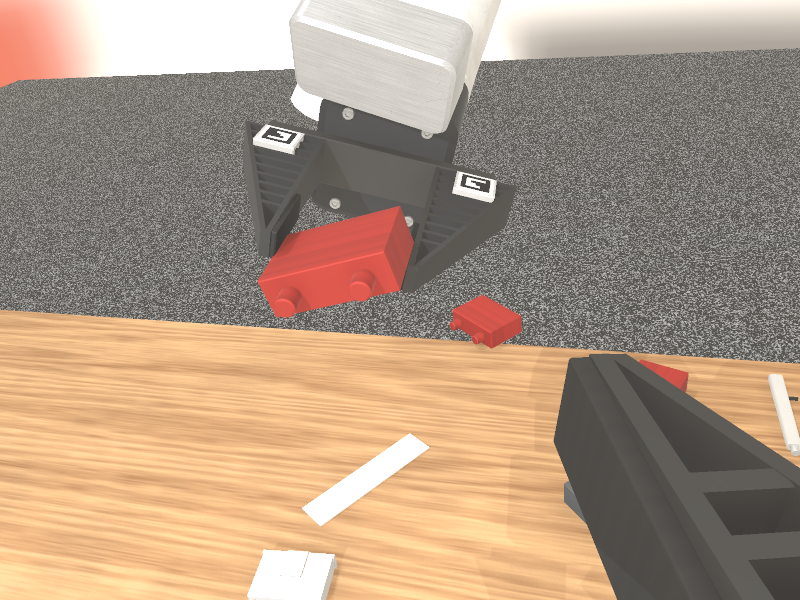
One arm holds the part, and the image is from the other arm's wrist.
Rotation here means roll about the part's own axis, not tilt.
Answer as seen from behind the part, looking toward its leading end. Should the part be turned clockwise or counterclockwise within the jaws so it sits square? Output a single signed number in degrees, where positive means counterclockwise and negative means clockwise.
30.5

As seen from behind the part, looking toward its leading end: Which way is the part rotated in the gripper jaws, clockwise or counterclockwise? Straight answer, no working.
clockwise
